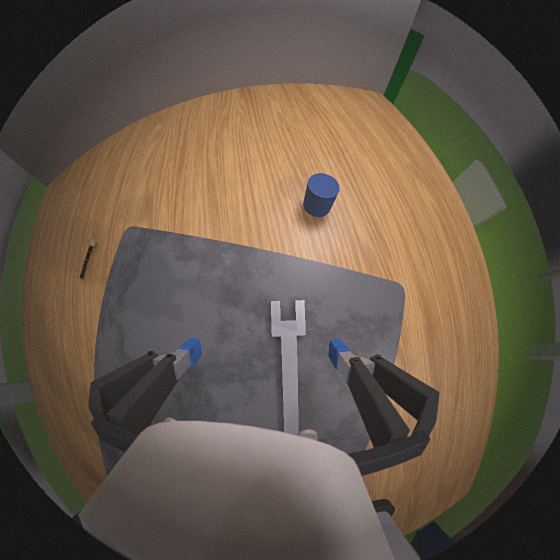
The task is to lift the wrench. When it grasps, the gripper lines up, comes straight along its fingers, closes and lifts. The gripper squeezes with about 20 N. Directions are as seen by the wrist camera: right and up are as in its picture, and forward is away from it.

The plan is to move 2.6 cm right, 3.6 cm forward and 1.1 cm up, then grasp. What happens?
The fingers miss it, and close on air.

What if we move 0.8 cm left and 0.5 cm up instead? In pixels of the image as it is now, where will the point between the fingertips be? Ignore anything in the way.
(253, 344)

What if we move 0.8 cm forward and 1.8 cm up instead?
(264, 324)

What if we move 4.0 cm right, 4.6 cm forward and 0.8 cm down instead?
(307, 341)
